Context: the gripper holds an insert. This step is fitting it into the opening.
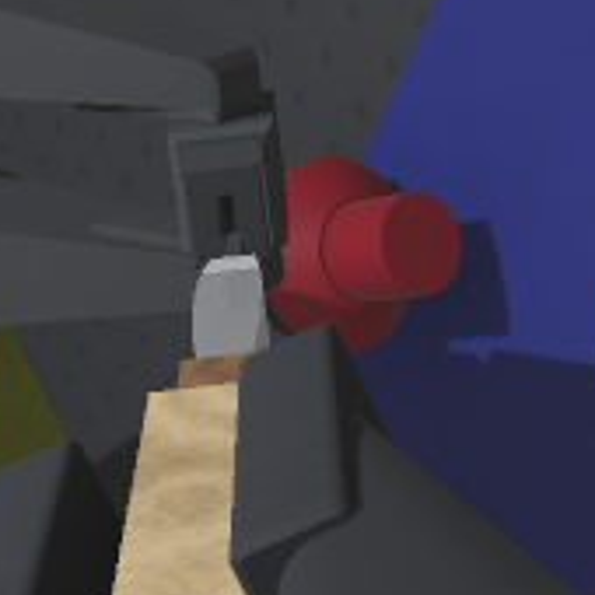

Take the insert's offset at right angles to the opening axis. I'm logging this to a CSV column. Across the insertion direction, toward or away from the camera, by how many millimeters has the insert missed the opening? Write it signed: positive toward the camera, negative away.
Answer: -1
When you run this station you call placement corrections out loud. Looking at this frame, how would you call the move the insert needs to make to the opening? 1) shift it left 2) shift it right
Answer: 1
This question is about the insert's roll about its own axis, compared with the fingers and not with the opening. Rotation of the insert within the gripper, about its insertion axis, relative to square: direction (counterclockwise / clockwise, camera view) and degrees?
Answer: clockwise, 19°
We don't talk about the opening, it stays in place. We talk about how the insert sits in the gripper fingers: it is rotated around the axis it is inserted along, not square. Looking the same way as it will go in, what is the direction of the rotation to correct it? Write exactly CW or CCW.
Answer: CCW
